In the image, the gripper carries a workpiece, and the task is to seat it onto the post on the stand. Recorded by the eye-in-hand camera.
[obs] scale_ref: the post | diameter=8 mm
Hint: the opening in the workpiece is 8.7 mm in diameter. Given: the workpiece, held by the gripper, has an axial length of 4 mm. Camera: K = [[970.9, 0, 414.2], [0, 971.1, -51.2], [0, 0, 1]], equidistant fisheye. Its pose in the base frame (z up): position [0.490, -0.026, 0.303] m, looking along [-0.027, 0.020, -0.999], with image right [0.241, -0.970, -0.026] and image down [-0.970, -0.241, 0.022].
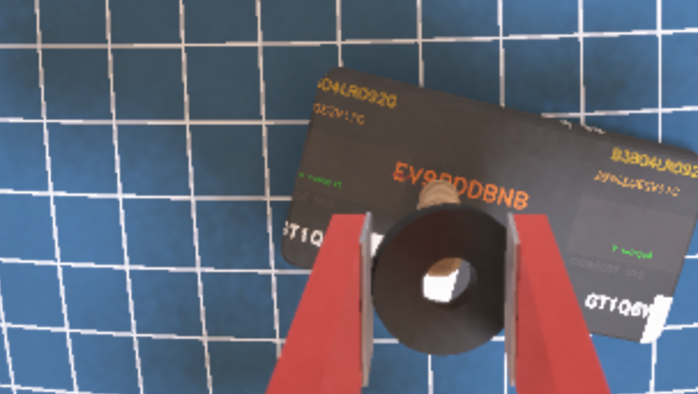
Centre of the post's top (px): (438, 258)
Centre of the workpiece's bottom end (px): (444, 275)
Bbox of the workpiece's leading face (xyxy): [368, 202, 516, 346]
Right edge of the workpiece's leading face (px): (517, 269)
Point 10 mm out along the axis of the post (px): (438, 279)
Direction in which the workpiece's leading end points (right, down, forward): [-0.22, 0.01, 0.97]
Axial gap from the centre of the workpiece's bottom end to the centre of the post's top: 6.3 mm
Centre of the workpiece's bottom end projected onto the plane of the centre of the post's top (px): (443, 262)

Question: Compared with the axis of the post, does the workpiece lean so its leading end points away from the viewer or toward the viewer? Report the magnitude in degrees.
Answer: Away, 2 degrees

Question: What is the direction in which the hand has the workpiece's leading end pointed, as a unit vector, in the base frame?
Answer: [-0.09, 0.23, -0.97]

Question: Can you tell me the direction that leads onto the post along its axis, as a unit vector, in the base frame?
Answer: [0.00, 0.00, -1.00]

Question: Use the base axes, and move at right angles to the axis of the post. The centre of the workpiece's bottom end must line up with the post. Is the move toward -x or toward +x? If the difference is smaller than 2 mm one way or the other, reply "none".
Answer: none

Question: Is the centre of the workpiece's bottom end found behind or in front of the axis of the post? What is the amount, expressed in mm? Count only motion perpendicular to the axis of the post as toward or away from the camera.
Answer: Behind, 0.8 mm

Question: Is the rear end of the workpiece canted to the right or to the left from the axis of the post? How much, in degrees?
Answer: Right, 14 degrees
